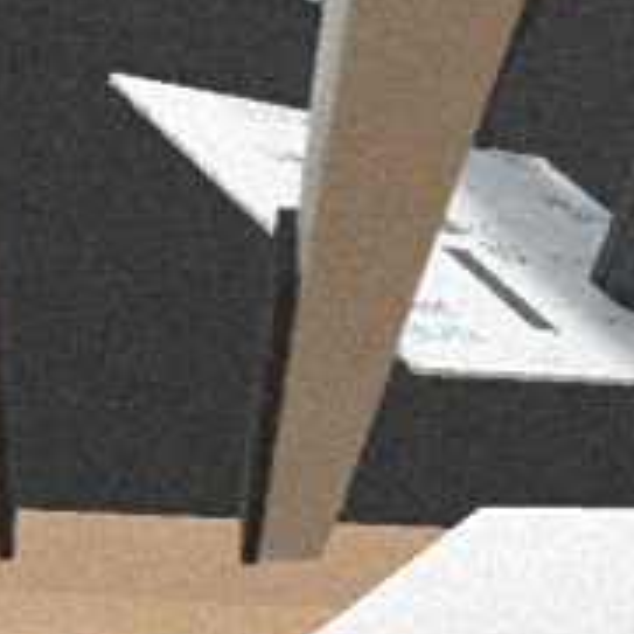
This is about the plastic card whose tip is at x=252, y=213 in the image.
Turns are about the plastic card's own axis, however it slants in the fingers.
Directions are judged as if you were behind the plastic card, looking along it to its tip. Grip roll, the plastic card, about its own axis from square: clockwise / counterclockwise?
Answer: Counterclockwise
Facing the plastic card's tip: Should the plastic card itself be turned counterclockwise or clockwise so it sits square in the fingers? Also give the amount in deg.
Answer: 26° counterclockwise
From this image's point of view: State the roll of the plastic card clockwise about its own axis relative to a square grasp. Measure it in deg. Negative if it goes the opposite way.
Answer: 26
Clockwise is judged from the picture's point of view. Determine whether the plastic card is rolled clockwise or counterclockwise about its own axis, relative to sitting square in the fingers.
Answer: Clockwise
